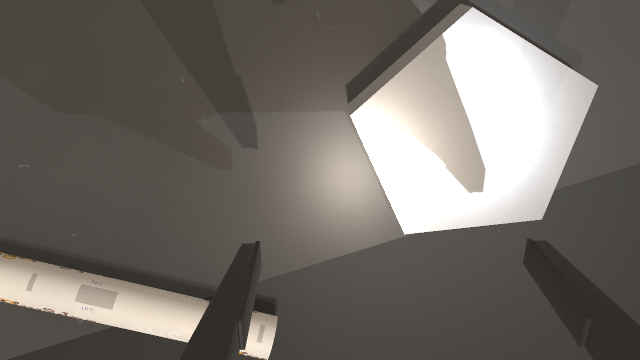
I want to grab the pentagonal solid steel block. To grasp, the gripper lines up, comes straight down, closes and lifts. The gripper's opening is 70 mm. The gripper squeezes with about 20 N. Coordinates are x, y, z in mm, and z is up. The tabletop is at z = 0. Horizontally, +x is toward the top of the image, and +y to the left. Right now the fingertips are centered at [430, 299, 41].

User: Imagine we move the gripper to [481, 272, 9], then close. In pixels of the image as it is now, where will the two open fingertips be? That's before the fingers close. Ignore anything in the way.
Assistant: [360, 40] and [606, 37]

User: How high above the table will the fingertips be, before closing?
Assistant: 9 mm

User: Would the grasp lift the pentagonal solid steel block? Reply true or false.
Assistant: false
